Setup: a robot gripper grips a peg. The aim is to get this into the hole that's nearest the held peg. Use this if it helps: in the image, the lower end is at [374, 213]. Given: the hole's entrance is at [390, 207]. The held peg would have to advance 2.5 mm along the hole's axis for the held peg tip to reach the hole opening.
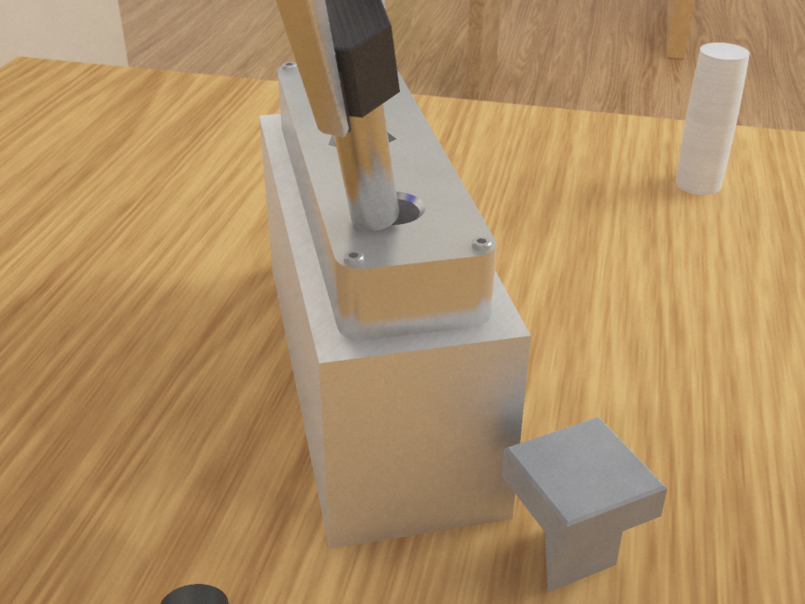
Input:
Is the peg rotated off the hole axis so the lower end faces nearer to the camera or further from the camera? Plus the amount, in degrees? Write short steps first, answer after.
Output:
If it were straight, the peg would be seen about 61° from end-on
It's seen about 45° from end-on
Its top leans 61 - 45 = 16° nearer to the camera, so its lower end points further from the camera
Final answer: 16° further
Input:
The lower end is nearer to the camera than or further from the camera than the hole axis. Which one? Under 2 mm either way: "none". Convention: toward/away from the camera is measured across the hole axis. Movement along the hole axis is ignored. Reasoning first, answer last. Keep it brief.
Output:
Lower end at [374, 213], hole at [390, 207]
Gap along the axis ≈ 2.5 mm
Pushed straight in, it lands at [374, 219]
Its miss has a component of 12.0 px nearer to the camera
Scale that way ≈ 1.49 px/mm
Offset = 12.0 / 1.49 = 8.1 mm
Final answer: nearer
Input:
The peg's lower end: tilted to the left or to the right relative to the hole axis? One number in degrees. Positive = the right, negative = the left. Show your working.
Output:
Lower end at [374, 213]
50 mm back along its center line: [353, 92]
If it were straight, that would be at [372, 66]
The difference has a component of 19.1 px to the left
At about 3.41 px/mm, that's 19.1 / 3.41 = 5.6 mm
Its top leans asin(5.6 / 50) = 6° that way, so its lower end points to the right
Final answer: 6
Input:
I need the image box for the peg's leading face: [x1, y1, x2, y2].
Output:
[350, 195, 398, 230]
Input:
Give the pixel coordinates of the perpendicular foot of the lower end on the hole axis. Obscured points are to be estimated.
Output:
[390, 201]
